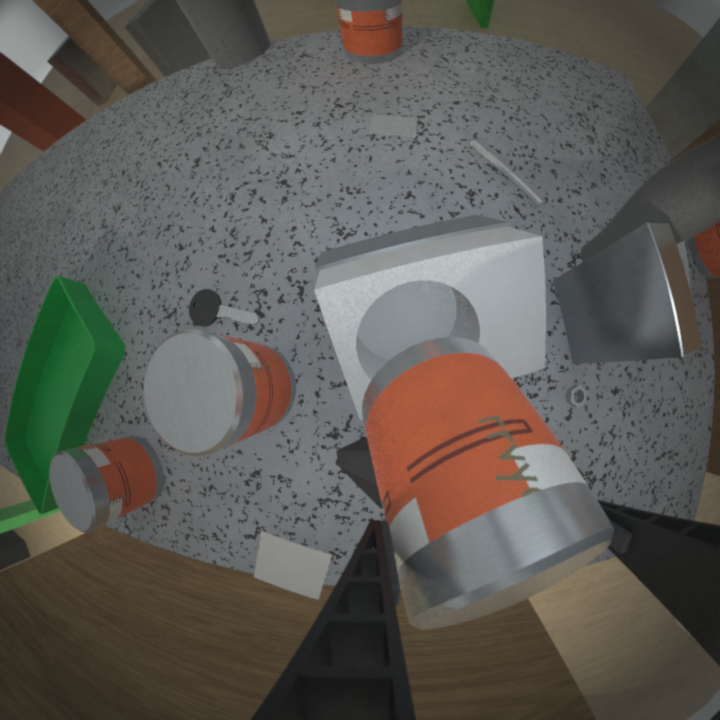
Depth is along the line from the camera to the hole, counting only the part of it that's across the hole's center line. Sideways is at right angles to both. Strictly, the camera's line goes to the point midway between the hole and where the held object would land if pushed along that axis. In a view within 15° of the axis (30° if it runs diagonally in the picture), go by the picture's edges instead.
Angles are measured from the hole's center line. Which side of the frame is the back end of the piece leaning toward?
Right
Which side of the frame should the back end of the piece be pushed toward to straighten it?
Left
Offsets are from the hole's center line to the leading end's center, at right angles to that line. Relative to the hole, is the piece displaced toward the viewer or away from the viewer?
Away from the viewer
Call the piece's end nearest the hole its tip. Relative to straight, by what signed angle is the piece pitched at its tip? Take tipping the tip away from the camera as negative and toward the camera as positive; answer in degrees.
+7°
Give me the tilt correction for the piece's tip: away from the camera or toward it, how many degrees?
Away from the camera, 7°
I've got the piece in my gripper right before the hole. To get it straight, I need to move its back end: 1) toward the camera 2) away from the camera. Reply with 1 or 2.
1
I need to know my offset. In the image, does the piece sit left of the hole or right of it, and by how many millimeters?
Left of it, 4.6 mm
